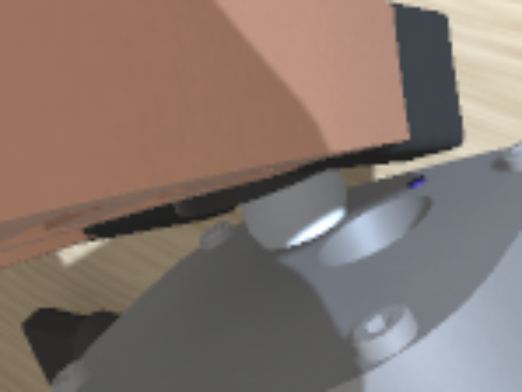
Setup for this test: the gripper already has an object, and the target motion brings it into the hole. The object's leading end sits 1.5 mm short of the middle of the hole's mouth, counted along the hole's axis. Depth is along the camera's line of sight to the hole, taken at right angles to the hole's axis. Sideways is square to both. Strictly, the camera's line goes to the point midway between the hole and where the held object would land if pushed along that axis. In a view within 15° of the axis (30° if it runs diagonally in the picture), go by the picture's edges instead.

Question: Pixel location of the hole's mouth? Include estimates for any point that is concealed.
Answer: (374, 228)
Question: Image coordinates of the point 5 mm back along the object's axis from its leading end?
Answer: (287, 178)
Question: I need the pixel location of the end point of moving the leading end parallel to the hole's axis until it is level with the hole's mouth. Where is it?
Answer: (310, 241)
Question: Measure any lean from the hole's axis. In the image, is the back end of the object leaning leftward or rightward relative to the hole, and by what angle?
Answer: Rightward, 6°
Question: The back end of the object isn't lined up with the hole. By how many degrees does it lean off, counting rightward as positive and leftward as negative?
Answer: +6°
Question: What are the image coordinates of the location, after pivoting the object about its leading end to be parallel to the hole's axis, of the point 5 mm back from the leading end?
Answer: (282, 180)
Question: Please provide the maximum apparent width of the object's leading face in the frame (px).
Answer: 88 px
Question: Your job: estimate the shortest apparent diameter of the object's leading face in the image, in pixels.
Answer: 22 px
